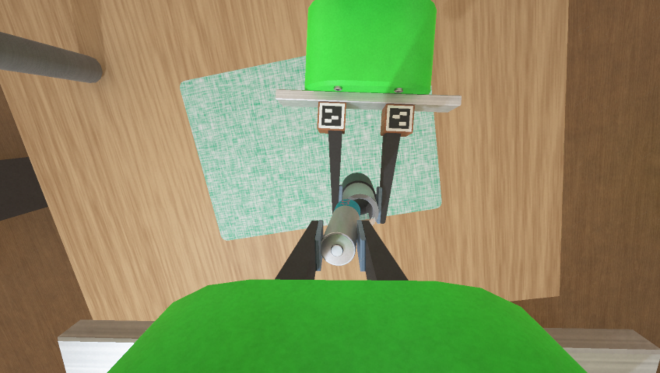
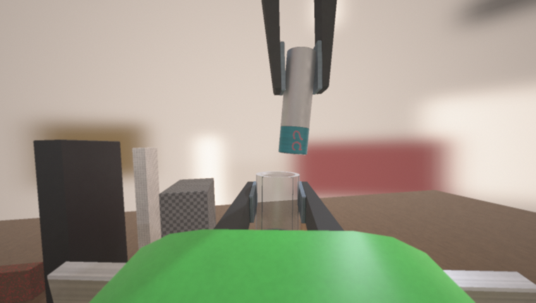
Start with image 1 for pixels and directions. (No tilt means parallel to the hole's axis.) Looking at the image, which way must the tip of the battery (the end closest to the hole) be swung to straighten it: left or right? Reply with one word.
left
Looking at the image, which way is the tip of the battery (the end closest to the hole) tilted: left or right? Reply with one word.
right
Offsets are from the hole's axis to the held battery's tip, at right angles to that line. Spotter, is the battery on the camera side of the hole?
Yes
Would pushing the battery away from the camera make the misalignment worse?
No
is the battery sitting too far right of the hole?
no
